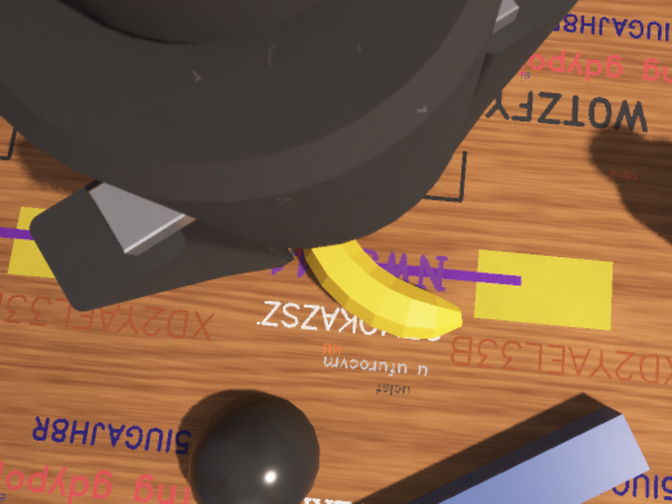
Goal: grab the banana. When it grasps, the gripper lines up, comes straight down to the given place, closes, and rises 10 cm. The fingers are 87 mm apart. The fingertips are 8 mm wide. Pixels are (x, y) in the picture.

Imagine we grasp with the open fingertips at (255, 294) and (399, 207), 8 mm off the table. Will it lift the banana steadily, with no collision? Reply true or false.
true
